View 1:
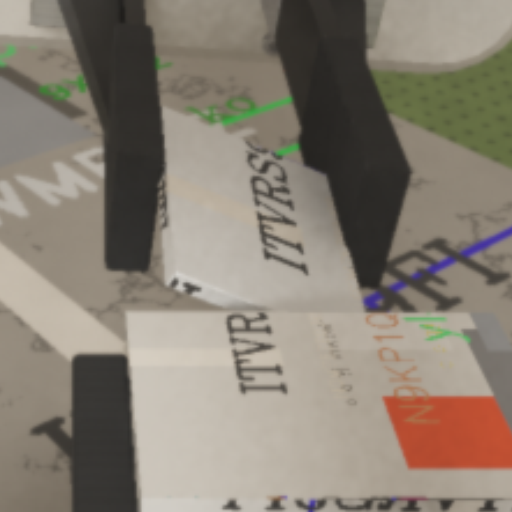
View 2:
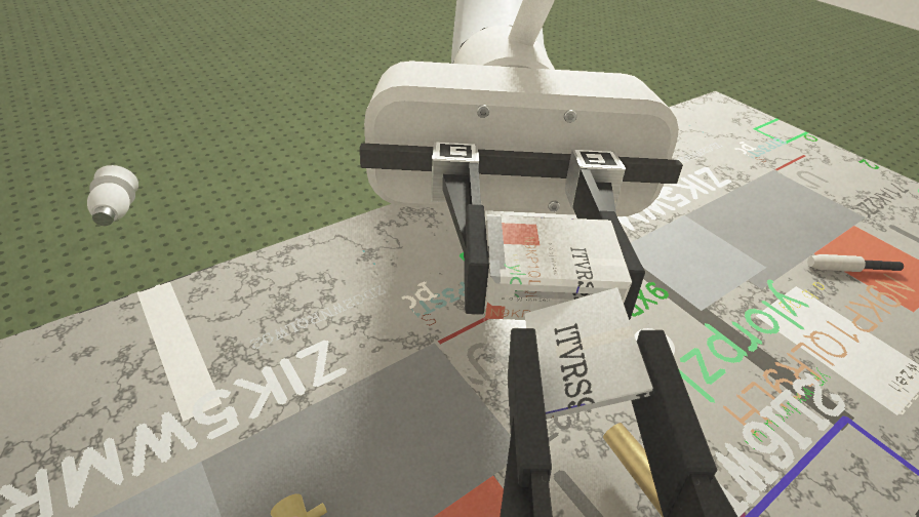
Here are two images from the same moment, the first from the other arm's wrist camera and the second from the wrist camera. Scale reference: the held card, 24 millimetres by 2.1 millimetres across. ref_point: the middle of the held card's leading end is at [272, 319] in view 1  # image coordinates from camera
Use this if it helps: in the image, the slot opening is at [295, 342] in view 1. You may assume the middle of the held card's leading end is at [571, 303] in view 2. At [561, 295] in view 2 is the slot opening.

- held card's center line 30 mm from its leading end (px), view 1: [243, 155]
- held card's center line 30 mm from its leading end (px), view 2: [592, 397]
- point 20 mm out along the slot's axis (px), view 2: [573, 358]
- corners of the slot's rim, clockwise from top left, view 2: [515, 290], [609, 294], [606, 301], [513, 297]
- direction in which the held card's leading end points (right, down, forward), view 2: [0.02, -0.59, 0.81]
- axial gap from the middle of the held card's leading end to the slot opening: 3.1 mm
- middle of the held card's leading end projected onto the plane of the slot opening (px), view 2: [569, 294]
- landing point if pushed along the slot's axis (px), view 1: [277, 337]

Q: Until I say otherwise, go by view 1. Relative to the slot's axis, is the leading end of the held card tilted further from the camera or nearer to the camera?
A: further

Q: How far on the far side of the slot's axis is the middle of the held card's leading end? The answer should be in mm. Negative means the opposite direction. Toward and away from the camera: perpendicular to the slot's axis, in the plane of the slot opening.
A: -1.2

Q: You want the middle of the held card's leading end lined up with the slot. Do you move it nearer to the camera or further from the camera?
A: further

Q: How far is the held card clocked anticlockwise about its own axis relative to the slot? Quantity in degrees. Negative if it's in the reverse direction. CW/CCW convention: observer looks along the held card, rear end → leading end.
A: 25.6

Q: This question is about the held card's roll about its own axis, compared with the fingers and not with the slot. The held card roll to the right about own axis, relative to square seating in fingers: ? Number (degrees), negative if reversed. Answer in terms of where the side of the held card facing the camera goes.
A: 21.7

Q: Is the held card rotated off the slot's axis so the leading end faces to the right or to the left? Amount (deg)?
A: left, 3.4°

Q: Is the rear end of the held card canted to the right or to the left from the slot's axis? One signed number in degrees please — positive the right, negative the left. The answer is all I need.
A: 3.4

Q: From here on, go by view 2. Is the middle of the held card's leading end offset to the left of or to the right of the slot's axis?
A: right
